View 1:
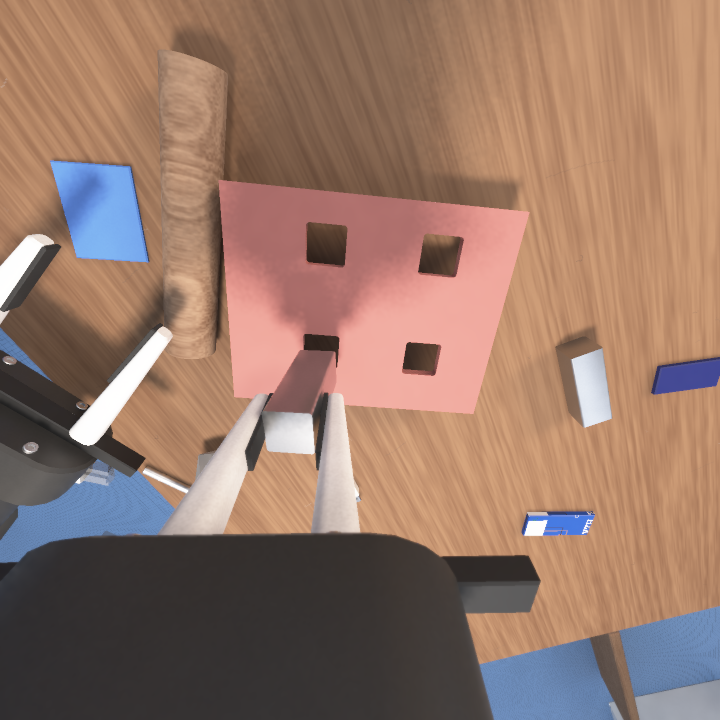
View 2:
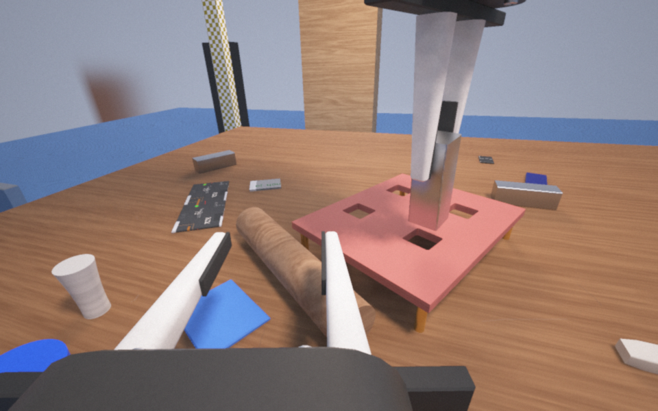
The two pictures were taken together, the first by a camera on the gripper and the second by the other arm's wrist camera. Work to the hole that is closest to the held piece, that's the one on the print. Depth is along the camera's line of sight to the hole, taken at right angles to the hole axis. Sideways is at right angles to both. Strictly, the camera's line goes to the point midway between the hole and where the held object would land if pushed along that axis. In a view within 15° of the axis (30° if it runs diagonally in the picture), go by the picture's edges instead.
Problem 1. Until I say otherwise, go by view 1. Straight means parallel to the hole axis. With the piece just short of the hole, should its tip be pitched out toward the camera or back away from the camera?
Back away from the camera

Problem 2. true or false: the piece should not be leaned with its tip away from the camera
false

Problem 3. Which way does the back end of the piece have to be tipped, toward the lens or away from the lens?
Toward the lens

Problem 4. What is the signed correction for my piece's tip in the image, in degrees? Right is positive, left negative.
-6°

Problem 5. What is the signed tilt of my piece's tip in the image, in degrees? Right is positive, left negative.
6°

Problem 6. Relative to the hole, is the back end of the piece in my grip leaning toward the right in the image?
No

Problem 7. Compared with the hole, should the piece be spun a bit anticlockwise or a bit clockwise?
clockwise

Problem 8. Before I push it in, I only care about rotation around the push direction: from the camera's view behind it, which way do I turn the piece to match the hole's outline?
Clockwise

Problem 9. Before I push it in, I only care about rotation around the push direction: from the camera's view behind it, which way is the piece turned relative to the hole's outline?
Counterclockwise

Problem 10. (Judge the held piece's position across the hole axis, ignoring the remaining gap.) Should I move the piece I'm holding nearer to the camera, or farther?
I should move it nearer.

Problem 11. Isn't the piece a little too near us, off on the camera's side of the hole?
No

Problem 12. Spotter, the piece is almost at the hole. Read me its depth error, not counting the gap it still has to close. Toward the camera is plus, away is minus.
-1.6 mm
